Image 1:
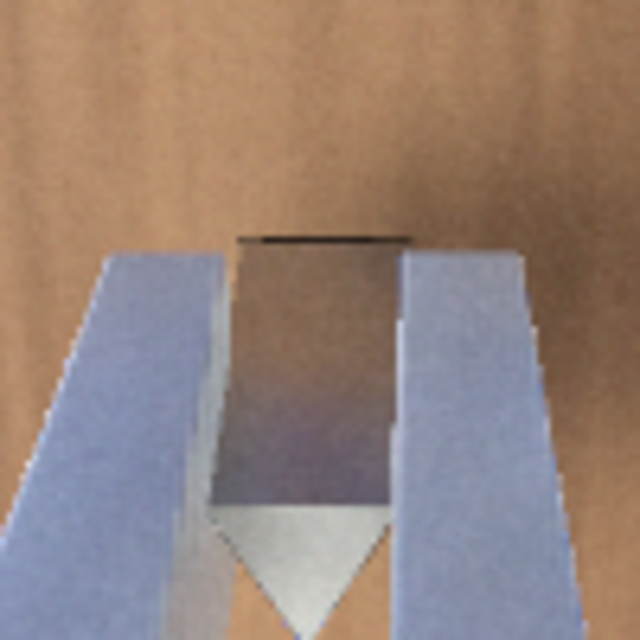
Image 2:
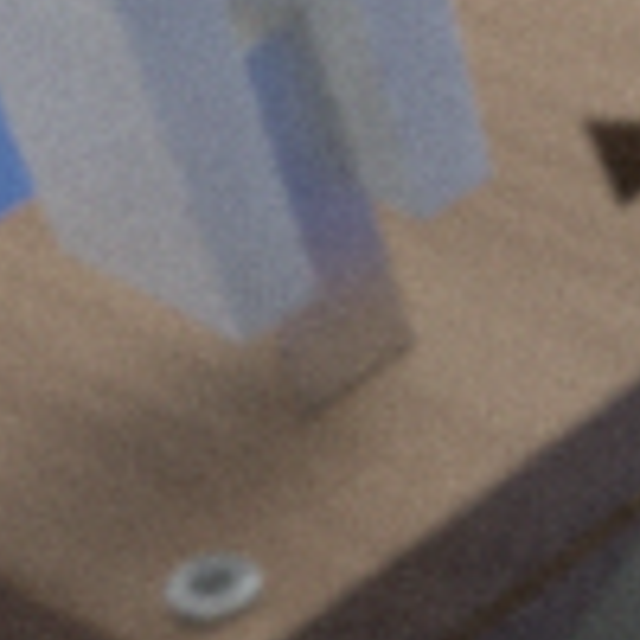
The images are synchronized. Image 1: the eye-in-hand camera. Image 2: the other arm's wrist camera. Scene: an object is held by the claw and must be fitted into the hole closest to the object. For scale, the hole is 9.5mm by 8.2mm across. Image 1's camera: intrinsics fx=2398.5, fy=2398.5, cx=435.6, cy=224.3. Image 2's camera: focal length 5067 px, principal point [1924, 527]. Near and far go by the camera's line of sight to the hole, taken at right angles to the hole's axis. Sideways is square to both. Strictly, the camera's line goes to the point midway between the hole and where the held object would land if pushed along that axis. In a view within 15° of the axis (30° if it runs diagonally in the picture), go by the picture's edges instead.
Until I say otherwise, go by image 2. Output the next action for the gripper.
It's lined up and straight, so guide it straight in.
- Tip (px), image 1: [327, 283]
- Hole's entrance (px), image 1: [326, 283]
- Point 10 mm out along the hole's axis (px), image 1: [317, 377]
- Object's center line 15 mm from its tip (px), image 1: [314, 431]
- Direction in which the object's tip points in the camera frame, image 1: [0.00, -0.45, 0.89]
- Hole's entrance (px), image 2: [334, 367]
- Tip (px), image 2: [333, 366]
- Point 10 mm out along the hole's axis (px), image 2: [292, 239]
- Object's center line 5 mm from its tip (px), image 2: [312, 303]
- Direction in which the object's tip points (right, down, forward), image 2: [0.05, 0.76, 0.64]
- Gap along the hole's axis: 0.2 mm
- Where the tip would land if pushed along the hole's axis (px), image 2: [334, 368]
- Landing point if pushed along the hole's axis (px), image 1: [328, 282]
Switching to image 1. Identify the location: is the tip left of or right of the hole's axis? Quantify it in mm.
0.1 mm right
